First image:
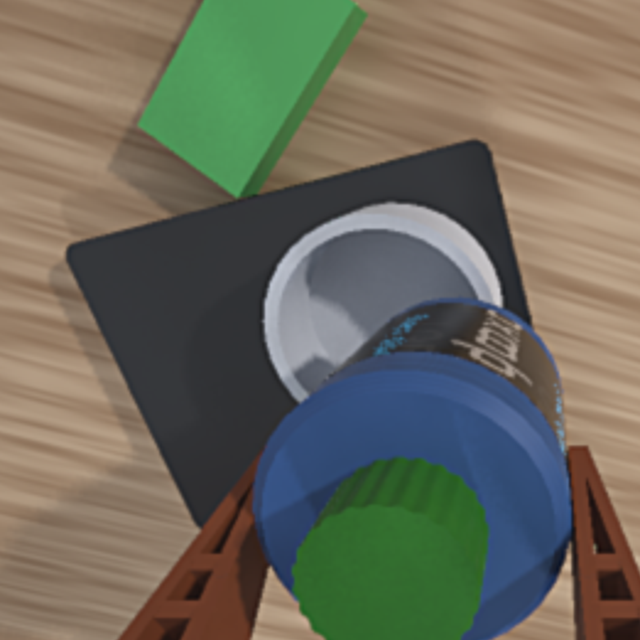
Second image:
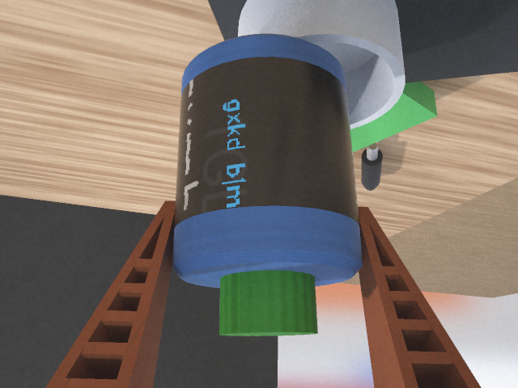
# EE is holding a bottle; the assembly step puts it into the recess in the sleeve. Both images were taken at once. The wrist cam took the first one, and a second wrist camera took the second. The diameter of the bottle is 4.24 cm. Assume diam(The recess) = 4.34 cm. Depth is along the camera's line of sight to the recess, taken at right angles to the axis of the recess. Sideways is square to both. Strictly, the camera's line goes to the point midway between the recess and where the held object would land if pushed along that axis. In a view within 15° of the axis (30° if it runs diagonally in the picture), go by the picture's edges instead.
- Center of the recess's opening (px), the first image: (382,334)
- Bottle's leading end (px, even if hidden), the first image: (460,396)
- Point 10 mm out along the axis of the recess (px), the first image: (372,349)
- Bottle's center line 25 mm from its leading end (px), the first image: (440,446)
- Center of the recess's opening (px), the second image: (317,92)
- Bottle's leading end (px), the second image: (263,82)
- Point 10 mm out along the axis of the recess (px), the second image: (318,122)
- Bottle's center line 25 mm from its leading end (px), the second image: (265,169)
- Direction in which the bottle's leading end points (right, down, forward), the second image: [-0.01, -0.94, 0.34]
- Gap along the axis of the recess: 5.6 mm
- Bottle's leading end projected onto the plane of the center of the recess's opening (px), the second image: (263,65)
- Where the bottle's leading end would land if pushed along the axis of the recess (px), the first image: (462,387)
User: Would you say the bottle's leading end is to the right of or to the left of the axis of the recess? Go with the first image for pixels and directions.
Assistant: Right
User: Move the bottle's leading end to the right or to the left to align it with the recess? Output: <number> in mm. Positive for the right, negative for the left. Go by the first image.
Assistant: -19.7
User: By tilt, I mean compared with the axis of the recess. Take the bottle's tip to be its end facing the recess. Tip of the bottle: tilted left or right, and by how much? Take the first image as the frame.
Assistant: Right by 3°
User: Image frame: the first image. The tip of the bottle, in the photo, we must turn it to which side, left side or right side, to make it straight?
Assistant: left
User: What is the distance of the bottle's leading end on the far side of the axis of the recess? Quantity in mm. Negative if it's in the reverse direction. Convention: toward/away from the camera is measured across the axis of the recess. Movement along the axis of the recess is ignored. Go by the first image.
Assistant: 3.9
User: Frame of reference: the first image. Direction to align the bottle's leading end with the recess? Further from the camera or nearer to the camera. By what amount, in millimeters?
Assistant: 3.9 mm nearer
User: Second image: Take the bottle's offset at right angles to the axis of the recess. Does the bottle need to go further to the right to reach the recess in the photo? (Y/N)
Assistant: Y
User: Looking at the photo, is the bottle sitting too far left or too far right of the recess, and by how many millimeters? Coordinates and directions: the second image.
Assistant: Too far left, 15.2 mm
